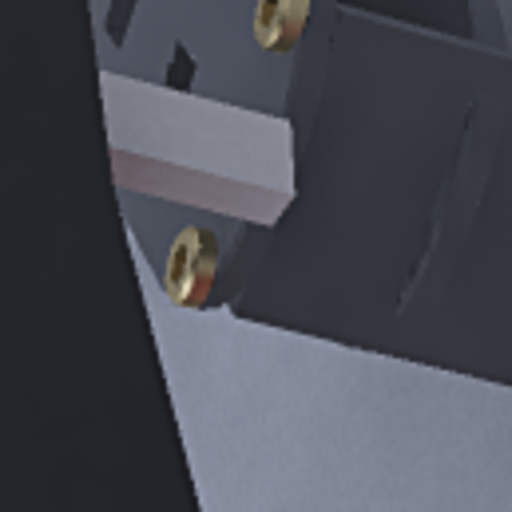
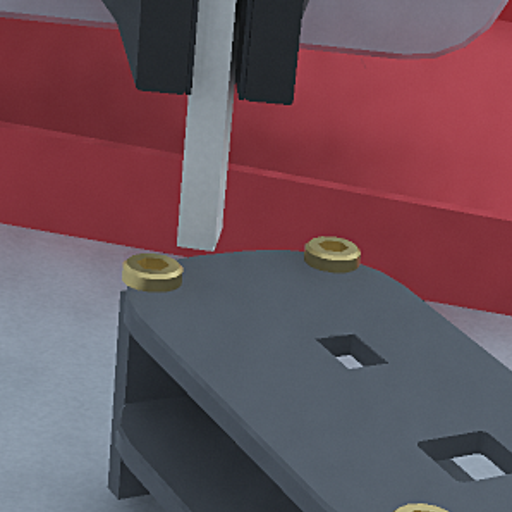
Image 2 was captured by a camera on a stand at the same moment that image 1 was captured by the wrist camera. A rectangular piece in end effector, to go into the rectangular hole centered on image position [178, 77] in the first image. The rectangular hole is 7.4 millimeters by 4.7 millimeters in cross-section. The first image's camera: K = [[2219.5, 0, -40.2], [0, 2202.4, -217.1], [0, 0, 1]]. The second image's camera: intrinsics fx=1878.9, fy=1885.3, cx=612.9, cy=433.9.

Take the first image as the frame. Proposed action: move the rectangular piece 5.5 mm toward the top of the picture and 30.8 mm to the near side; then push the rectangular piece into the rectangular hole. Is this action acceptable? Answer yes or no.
No. That move goes the wrong way. Roll the rectangular piece 34° counterclockwise, as seen from its tail end. Shift the rectangular piece 5.5 mm toward the top of the picture and 30.8 mm to the far side. Then push it straight in.
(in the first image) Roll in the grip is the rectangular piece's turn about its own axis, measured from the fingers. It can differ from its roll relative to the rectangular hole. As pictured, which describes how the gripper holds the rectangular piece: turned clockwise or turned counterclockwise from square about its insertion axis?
It's held turned clockwise from square.
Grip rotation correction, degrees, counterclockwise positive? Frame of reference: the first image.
+10°
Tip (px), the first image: [280, 173]
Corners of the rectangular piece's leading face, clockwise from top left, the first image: [290, 121], [294, 195], [271, 226], [267, 152]
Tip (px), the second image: [199, 237]
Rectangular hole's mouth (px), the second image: [351, 350]
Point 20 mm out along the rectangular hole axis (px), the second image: [373, 174]
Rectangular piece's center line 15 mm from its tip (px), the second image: [209, 115]
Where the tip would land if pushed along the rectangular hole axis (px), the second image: [199, 238]
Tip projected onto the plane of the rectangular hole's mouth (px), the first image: [282, 174]
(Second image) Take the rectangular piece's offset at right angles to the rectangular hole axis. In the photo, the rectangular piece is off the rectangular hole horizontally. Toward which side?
The left side
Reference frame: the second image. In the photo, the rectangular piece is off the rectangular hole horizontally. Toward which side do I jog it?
The right side
